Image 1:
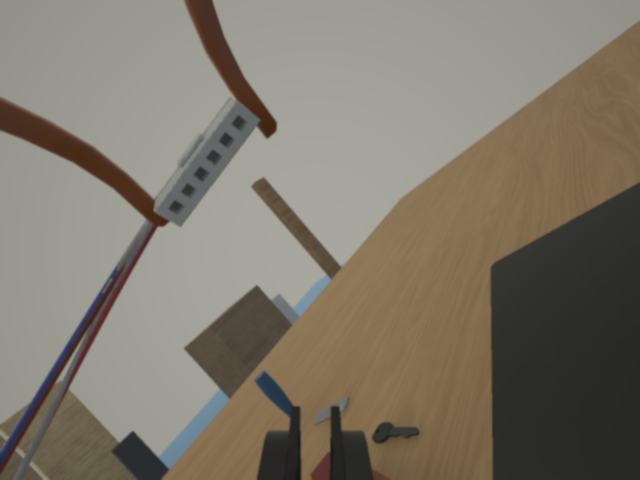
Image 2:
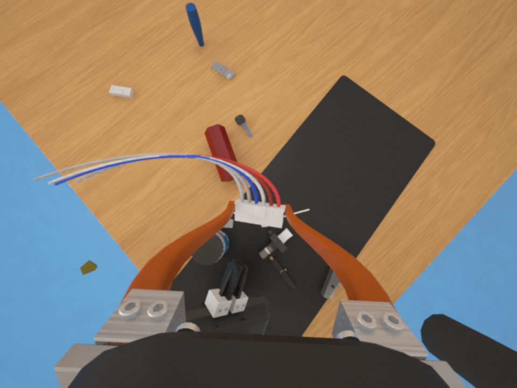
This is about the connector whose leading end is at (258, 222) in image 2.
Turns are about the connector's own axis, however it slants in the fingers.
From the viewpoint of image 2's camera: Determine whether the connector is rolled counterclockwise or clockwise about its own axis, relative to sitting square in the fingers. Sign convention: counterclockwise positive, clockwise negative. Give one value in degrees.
-12
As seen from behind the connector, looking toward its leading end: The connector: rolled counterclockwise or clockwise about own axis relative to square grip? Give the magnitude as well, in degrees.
12° clockwise
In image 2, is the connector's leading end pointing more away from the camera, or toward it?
away
